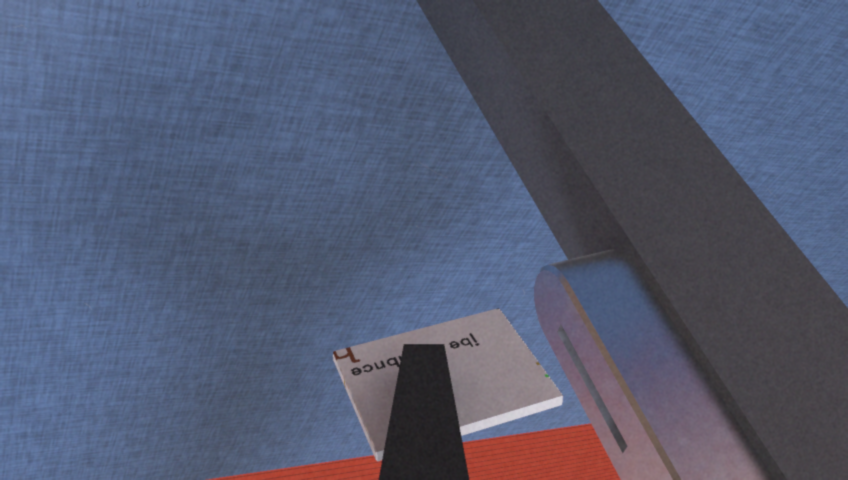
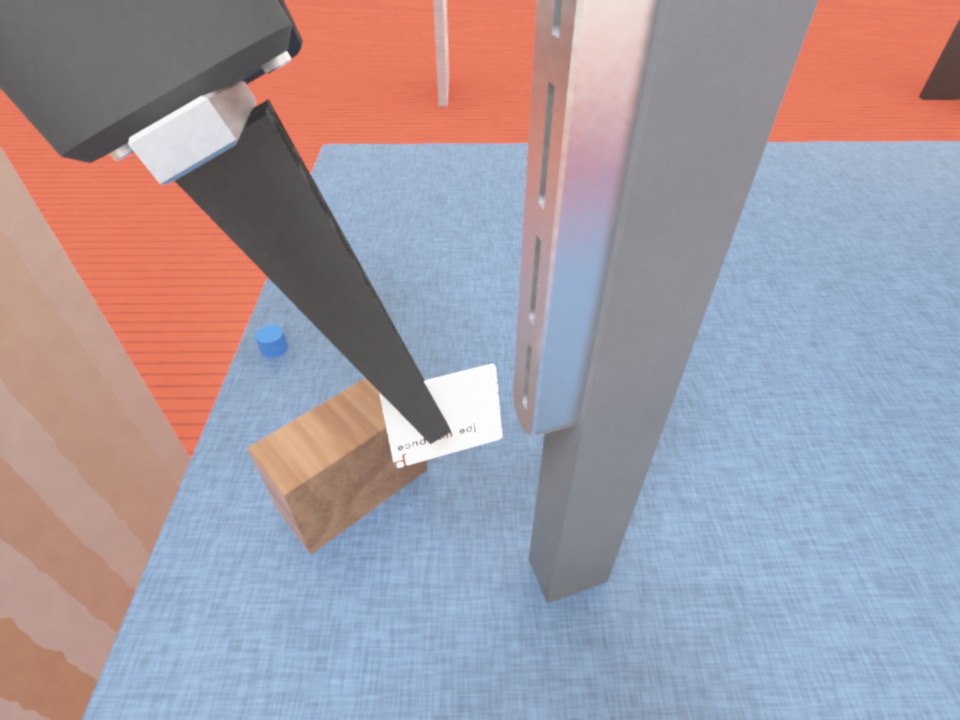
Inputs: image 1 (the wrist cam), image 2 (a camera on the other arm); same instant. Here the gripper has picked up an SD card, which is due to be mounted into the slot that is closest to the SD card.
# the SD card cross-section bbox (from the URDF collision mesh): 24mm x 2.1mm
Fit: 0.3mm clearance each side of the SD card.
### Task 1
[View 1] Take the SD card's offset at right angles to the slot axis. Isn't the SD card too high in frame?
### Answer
Yes

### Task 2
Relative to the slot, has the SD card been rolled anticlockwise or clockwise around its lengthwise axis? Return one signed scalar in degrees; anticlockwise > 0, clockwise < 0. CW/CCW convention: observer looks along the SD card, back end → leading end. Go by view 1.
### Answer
+17

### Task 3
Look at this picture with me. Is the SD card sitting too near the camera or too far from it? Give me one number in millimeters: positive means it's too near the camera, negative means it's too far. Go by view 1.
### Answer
-2.8 mm
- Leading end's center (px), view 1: (529, 353)
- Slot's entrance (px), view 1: (590, 385)
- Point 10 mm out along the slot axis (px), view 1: (538, 400)
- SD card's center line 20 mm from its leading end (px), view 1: (421, 383)
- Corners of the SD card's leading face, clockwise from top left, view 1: (499, 307), (563, 395), (562, 404), (499, 316)
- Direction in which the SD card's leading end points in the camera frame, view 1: [0.93, -0.21, 0.29]
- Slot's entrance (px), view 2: (526, 377)
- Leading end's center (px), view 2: (498, 402)
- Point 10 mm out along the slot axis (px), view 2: (492, 385)
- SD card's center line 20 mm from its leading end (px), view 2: (430, 420)
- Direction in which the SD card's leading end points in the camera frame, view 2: [0.94, -0.23, 0.24]
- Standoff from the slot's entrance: 8.0 mm
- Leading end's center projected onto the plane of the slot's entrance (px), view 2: (523, 395)
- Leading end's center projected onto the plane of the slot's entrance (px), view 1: (569, 342)
